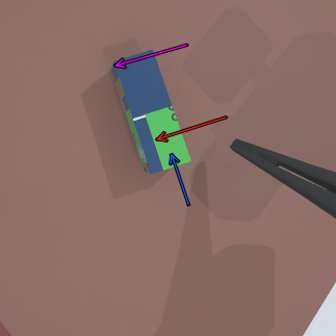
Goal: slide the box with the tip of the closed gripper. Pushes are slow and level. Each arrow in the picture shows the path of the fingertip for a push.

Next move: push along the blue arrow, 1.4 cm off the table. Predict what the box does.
It slides along with almost no turn.
